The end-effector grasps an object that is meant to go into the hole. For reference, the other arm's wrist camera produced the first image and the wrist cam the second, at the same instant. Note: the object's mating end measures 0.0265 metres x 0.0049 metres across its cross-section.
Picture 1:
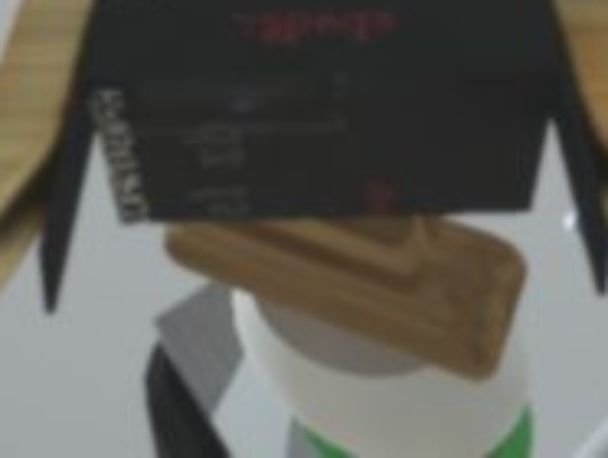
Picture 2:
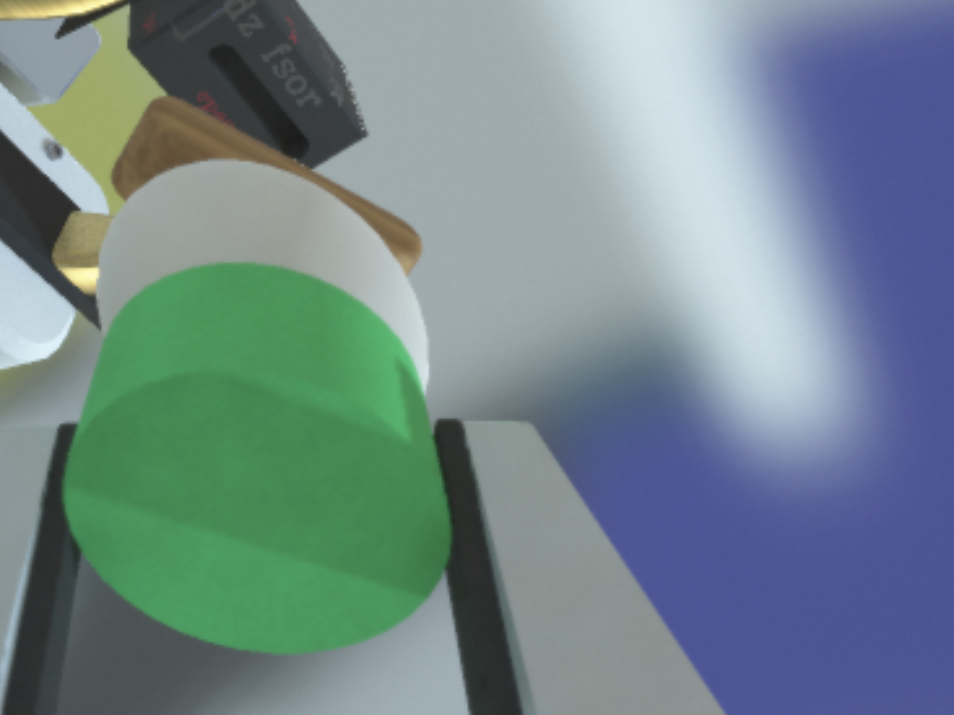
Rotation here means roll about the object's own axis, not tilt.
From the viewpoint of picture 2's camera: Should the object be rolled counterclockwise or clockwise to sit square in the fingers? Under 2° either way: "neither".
Counterclockwise

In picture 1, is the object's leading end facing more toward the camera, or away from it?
Toward

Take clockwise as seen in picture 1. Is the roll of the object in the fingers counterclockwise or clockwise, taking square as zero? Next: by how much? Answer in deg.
30.2° counterclockwise

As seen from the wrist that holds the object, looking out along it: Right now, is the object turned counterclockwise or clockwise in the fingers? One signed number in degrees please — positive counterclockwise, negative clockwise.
-30.2
